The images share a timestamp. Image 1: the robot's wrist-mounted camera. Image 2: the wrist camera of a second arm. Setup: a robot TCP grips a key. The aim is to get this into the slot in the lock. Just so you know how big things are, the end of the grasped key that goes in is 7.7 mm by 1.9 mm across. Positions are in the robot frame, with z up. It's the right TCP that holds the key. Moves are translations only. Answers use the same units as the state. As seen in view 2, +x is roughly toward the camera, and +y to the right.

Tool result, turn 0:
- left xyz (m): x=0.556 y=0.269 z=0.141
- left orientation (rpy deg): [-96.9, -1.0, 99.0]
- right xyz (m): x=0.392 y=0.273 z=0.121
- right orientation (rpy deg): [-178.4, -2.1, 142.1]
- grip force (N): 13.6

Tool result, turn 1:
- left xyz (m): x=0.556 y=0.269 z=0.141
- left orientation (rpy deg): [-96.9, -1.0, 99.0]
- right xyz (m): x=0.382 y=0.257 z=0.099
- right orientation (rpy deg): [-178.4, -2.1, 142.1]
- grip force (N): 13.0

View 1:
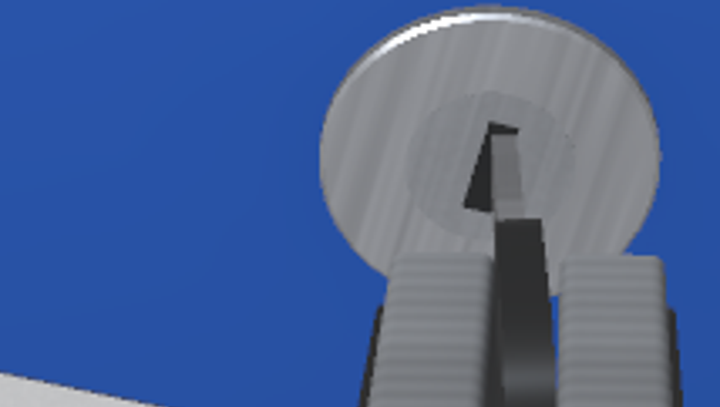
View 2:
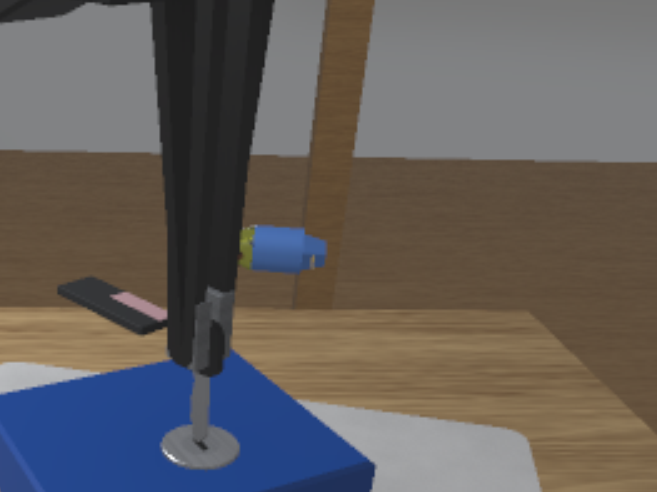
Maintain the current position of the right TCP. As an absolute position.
x=0.382 y=0.257 z=0.099
